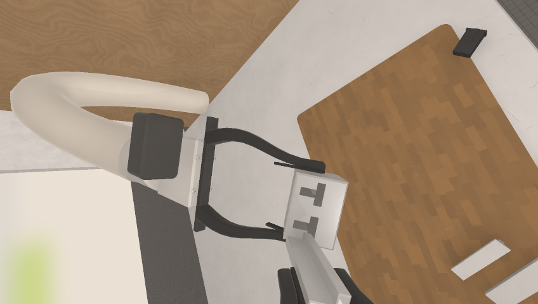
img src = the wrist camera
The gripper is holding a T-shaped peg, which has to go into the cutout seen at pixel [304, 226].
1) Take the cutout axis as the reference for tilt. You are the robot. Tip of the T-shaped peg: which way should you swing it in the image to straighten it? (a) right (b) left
a

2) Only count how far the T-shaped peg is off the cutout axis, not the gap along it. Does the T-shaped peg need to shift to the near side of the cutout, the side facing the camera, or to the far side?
near

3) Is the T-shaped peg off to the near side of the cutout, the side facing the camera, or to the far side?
far

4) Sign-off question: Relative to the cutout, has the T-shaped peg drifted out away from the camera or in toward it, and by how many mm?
Out away from the camera, 9.3 mm

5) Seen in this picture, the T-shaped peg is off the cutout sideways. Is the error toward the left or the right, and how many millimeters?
Toward the left, 6.3 mm

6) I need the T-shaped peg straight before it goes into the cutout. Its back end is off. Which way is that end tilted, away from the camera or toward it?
Toward the camera.

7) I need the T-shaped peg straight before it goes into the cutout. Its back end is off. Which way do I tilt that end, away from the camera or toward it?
Away from the camera.

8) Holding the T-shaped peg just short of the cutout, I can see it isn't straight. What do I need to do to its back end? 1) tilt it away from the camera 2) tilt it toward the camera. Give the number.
1
